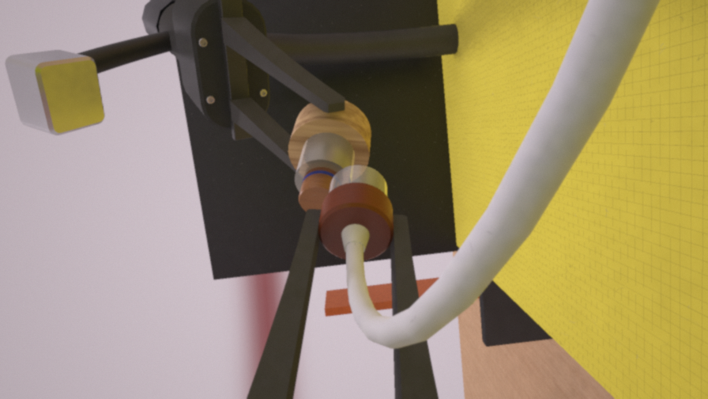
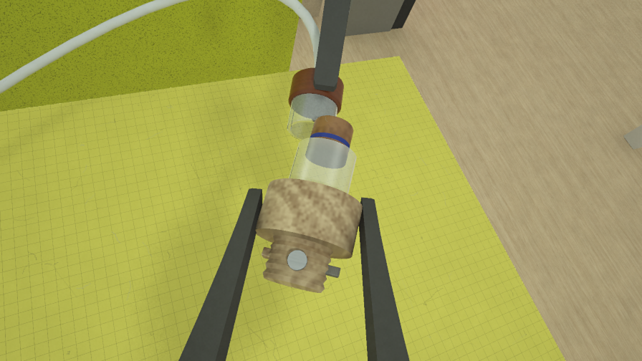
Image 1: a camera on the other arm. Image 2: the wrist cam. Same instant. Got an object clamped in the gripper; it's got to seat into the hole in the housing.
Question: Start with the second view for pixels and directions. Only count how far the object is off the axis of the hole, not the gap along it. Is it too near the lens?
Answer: Yes

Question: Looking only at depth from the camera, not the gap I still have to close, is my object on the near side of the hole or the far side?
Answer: It's on the near side.

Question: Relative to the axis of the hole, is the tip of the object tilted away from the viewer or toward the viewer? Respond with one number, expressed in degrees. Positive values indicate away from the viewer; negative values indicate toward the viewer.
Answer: -1

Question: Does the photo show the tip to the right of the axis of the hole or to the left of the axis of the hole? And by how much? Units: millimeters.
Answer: 8.8 mm right

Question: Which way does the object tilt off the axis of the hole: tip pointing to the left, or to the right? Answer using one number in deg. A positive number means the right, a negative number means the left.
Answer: 6

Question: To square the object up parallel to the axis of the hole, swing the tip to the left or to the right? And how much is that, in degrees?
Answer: 6 degrees left
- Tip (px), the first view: x=318, y=202
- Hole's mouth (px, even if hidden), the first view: x=358, y=189
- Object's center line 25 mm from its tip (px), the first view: x=327, y=160
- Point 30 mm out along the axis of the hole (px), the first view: x=361, y=146
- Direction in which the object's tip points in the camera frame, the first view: [-0.07, 0.66, -0.74]
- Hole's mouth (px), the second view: x=310, y=132
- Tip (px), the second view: x=334, y=125
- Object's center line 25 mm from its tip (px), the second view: x=317, y=187
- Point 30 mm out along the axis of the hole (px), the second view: x=299, y=202
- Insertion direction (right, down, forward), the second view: [0.13, -0.92, 0.36]
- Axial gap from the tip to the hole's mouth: 3.2 mm
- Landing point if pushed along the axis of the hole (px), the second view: x=335, y=118
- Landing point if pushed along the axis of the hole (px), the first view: x=317, y=207
